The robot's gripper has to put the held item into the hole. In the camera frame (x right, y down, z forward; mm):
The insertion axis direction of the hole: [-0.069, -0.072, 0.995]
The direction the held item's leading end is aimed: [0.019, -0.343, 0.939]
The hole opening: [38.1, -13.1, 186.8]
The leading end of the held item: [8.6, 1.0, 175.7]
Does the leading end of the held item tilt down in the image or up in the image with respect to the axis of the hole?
up
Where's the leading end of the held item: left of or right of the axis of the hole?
left
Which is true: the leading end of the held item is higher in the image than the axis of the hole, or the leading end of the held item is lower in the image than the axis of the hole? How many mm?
lower, 13.3 mm
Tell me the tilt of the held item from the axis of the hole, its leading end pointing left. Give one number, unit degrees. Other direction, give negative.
-4.9
